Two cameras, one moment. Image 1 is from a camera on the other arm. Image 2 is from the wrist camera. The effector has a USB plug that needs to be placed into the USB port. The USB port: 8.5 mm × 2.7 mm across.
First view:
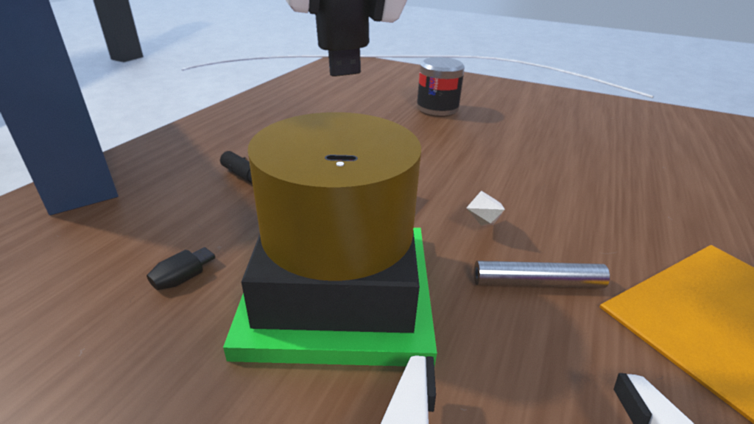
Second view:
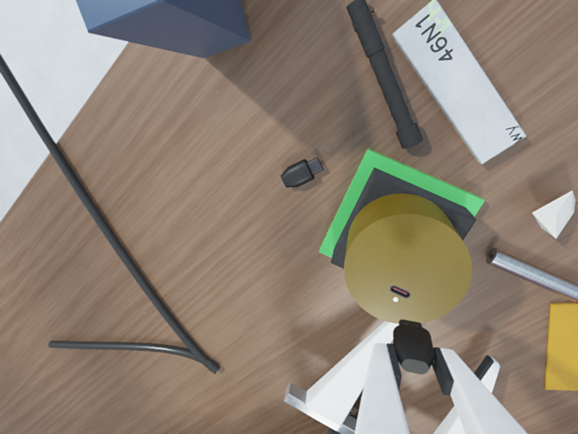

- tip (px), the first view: (345, 74)
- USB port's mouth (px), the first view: (341, 158)
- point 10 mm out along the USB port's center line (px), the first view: (340, 125)
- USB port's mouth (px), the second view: (400, 291)
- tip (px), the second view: (410, 323)
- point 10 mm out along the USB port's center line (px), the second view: (402, 304)
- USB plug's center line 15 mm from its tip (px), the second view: (413, 348)
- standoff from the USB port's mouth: 23.8 mm
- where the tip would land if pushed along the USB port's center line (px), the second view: (404, 291)
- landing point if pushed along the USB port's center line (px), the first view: (346, 156)
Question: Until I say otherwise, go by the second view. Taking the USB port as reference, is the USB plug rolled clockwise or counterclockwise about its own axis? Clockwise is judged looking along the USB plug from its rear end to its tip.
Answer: counterclockwise
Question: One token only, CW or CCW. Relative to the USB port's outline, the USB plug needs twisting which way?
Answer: CW
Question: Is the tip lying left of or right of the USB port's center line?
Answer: right
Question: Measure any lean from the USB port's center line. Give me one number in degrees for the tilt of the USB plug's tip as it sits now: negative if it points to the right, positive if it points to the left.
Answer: -2.3°
